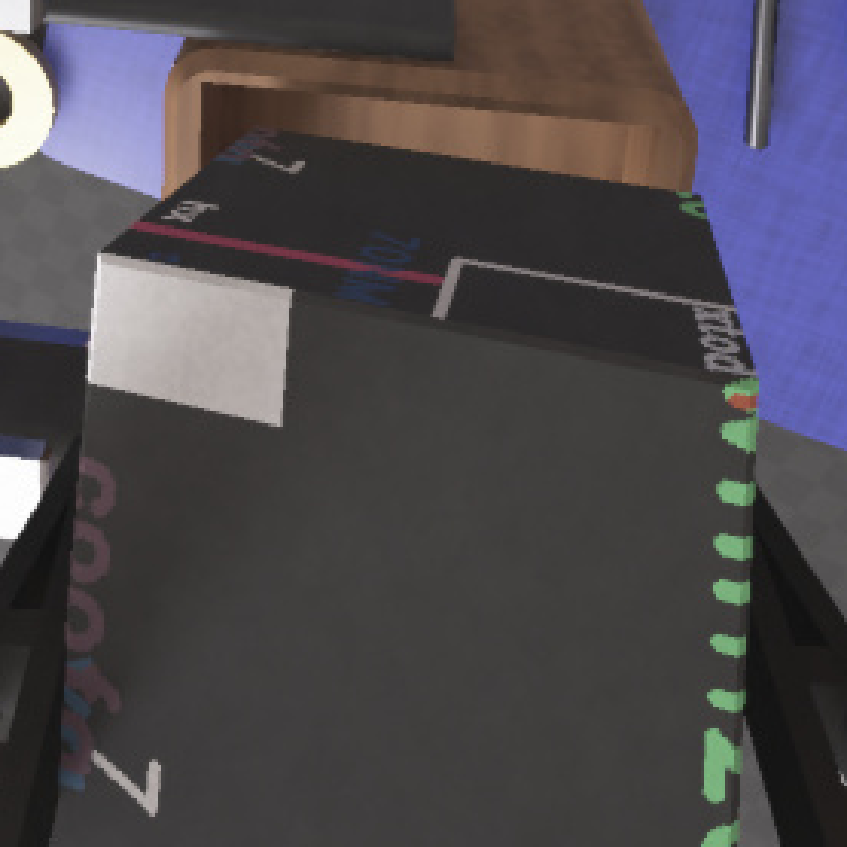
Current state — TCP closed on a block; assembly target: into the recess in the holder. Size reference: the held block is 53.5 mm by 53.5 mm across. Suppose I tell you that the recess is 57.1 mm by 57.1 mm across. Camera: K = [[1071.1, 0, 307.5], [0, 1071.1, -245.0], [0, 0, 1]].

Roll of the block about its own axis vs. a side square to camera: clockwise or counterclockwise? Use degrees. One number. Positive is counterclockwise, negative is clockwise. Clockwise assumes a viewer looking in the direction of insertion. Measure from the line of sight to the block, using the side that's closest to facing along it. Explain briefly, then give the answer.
Across its leading end, its midline runs from (244, 342) to (682, 434)
Square to the camera, that would run from (251, 300) to (675, 480)
So it's rolled about 11° counterclockwise
Answer: 11

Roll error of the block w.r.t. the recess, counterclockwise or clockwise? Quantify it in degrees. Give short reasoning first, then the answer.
Across its leading end, its midline runs from (244, 342) to (682, 434)
Matched to the recess, that would run from (245, 336) to (682, 440)
So it's rolled about 2° counterclockwise
Answer: 2° counterclockwise

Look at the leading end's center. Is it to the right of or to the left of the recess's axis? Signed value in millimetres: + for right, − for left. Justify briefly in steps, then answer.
Leading end at (451, 385), recess at (411, 298)
Gap along the axis ≈ 12.5 mm
Pushed straight in, it lands at (449, 309)
Its miss has a component of 38.2 px right
Scale that way ≈ 7.71 px/mm
Offset = 38.2 / 7.71 = 5.0 mm
Answer: 5.0

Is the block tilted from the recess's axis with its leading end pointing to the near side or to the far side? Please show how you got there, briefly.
Leading end at (451, 385)
30 mm back along its center line: (410, 541)
If it were straight, that would be at (459, 645)
The difference has a component of 81.0 px to the near side
At about 8.59 px/mm, that's 81.0 / 8.59 = 9.4 mm
Its back end leans asin(9.4 / 30) = 18° that way, so its leading end points to the far side
Answer: Far side

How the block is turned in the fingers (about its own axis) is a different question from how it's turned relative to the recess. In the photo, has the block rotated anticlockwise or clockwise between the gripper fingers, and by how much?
It has rotated 4° clockwise between the fingers.

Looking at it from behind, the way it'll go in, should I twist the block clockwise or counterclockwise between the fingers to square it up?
counterclockwise

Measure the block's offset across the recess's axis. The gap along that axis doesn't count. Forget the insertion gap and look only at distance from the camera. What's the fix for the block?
Move it toward the camera.

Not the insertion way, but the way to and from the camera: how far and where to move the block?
1.3 mm closer to the camera

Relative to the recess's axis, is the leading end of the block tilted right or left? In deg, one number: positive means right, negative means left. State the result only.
9
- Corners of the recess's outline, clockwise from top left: (201, 81), (661, 127), (609, 503), (192, 448)
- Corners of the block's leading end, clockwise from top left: (260, 130), (694, 197), (670, 678), (227, 559)
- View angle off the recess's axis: 40°
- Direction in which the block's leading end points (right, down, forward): [0.26, 0.09, 0.96]
